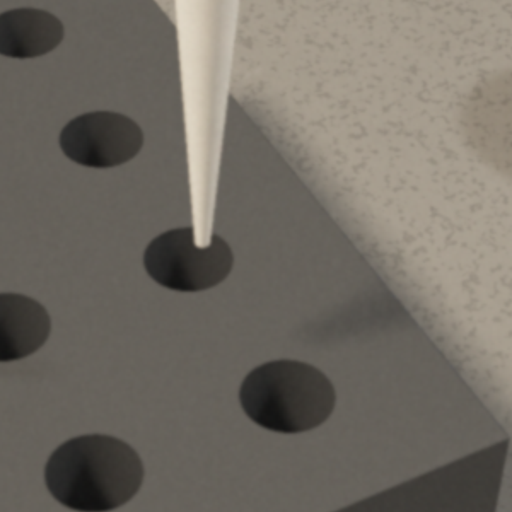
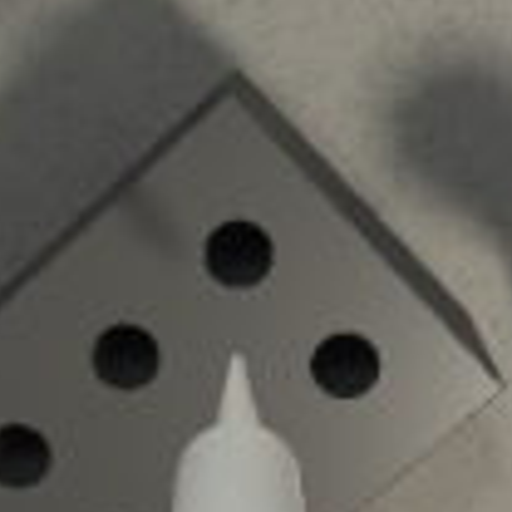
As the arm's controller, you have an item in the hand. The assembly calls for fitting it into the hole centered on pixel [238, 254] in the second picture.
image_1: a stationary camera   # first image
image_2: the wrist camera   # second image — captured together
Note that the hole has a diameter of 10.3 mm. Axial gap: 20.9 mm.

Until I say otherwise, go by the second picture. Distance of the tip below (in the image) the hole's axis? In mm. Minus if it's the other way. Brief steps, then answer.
Tip at (237, 360), hole at (238, 254)
Gap along the axis ≈ 20.9 mm
Pushed straight in, it lands at (241, 318)
Its miss has a component of 63.7 px down in the image
Scale that way ≈ 6.71 px/mm
Offset = 63.7 / 6.71 = 9.5 mm
Answer: 9.5
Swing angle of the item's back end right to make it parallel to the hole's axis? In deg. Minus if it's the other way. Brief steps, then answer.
Tip at (237, 360)
30 mm back along its center line: (237, 438)
If it were straight, that would be at (228, 441)
The difference has a component of 9.3 px right
At about 9.17 px/mm, that's 9.3 / 9.17 = 1.0 mm
Its back end leans asin(1.0 / 30) = 2° that way, so its tip points left
Answer: -2
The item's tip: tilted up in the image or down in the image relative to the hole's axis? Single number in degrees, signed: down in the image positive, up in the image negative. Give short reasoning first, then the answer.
Tip at (237, 360)
30 mm back along its center line: (237, 438)
If it were straight, that would be at (228, 441)
The difference has a component of 2.5 px up in the image
At about 8.71 px/mm, that's 2.5 / 8.71 = 0.3 mm
Its back end leans asin(0.3 / 30) = 1° that way, so its tip points down in the image
Answer: 1
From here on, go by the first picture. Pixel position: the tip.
(202, 242)
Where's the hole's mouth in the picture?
(287, 395)
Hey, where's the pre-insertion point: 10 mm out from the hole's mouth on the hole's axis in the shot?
(291, 332)
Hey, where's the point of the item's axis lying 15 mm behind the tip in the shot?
(204, 133)
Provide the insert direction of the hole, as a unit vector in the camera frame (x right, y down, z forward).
[0.01, 0.70, 0.71]
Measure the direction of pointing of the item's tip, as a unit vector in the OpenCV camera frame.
[0.01, 0.67, 0.74]
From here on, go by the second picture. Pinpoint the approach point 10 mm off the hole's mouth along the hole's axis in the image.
(236, 270)
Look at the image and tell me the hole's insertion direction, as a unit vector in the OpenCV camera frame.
[0.03, -0.20, 0.98]
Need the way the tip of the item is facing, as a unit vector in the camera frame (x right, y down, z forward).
[0.00, -0.19, 0.98]
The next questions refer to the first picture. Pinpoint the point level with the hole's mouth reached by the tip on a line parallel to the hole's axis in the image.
(200, 379)
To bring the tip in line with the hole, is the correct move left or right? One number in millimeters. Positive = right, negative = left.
9.3
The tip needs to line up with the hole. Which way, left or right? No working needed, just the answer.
right
